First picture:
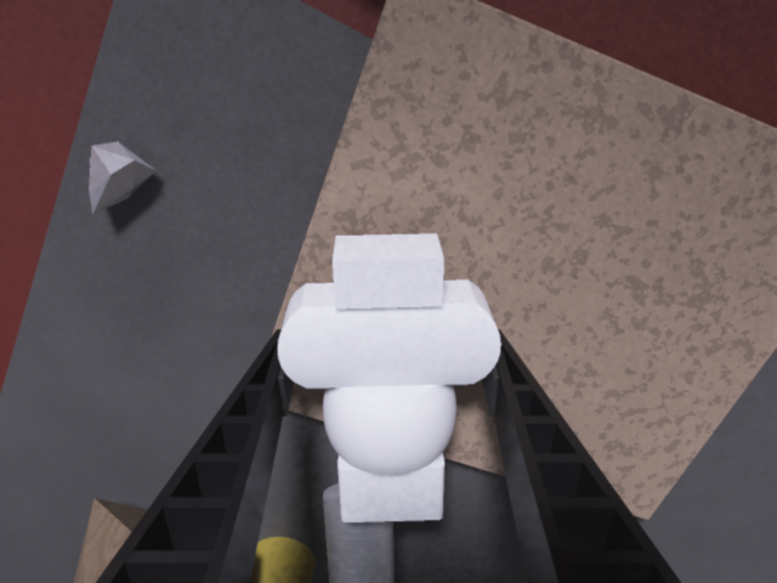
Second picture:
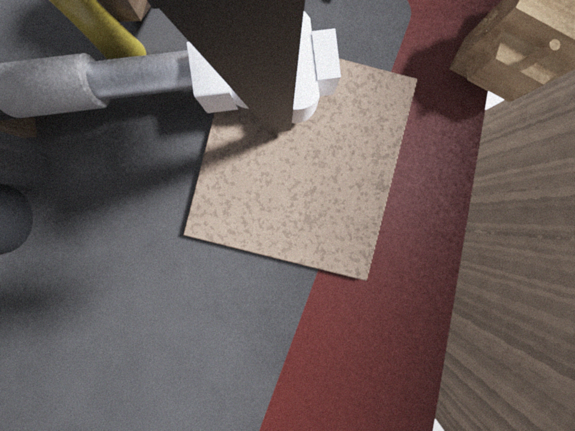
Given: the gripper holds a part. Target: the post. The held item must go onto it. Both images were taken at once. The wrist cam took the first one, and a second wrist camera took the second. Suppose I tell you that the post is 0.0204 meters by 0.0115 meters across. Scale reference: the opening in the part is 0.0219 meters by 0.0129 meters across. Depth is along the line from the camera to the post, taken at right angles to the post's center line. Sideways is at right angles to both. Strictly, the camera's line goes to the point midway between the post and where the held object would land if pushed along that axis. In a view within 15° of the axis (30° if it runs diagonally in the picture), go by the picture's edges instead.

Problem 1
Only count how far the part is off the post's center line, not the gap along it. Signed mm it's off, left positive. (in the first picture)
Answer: -9 mm

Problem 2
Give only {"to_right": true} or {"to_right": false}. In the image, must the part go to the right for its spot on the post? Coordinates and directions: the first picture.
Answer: {"to_right": false}

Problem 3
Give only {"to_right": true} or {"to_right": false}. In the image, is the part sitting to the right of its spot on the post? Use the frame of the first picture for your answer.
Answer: {"to_right": true}

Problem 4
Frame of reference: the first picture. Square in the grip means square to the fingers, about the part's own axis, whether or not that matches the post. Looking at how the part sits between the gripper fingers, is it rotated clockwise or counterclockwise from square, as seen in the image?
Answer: Counterclockwise

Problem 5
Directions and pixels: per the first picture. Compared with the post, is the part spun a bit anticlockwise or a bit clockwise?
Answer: anticlockwise

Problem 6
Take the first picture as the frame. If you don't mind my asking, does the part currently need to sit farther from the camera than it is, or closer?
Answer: farther

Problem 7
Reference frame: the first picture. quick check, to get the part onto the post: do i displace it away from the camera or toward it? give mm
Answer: away from the camera, 5 mm
